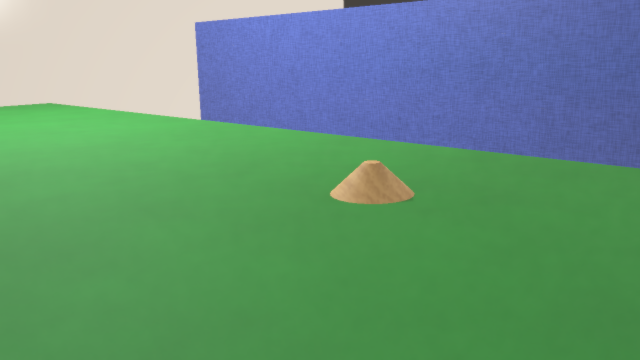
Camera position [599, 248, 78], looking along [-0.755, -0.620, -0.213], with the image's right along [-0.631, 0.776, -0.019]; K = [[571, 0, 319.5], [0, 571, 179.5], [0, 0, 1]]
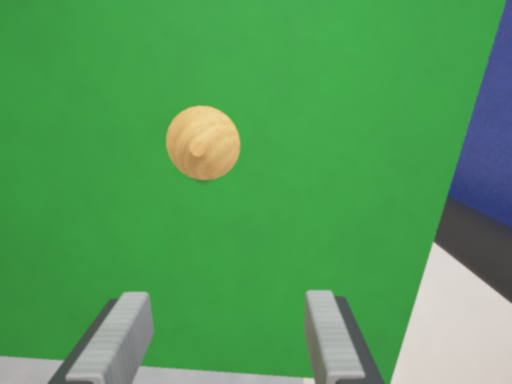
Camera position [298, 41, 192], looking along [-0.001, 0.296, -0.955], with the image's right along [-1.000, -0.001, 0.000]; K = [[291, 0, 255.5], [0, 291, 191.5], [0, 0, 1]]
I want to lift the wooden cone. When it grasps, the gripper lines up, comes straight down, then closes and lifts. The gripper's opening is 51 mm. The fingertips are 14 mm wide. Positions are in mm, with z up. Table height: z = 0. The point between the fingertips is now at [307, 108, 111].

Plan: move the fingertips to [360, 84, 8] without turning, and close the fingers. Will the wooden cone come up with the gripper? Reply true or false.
false

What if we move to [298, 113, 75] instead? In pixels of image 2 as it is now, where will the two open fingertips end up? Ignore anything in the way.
[199, 268] and [311, 266]
